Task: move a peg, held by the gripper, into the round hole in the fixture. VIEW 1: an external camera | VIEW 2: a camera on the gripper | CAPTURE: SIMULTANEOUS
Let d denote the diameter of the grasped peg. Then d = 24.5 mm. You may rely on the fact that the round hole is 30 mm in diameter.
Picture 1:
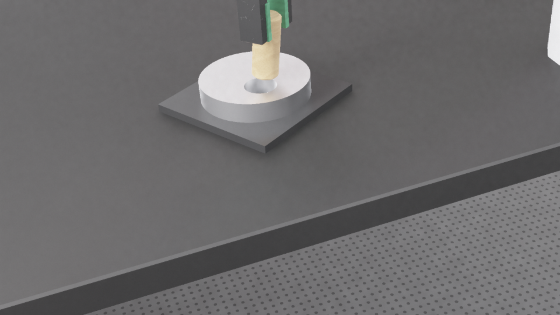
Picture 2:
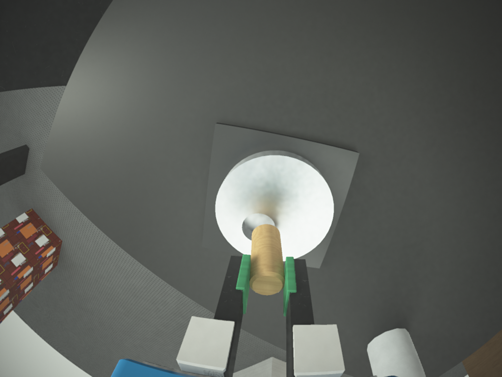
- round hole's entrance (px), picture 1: (260, 85)
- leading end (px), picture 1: (265, 75)
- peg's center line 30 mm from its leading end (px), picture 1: (266, 44)
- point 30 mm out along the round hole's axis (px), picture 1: (257, 55)
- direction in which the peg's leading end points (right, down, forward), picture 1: [-0.05, 0.84, 0.55]
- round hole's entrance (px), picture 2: (258, 228)
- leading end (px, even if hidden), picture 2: (266, 234)
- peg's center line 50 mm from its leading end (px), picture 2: (267, 276)
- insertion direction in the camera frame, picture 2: [0.09, -0.36, 0.93]
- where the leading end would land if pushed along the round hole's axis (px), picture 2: (266, 230)
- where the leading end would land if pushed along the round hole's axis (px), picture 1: (265, 82)
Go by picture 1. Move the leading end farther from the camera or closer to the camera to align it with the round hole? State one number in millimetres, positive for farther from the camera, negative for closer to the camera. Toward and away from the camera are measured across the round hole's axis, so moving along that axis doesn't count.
-5.2
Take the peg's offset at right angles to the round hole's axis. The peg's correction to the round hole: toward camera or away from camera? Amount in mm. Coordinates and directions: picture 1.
Toward camera, 5.2 mm.
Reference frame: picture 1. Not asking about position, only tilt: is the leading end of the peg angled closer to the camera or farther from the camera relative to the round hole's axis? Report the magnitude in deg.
0 deg
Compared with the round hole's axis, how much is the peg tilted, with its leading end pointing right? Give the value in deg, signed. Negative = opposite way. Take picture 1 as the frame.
-6
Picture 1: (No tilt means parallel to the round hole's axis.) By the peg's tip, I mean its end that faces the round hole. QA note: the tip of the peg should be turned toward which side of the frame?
Right
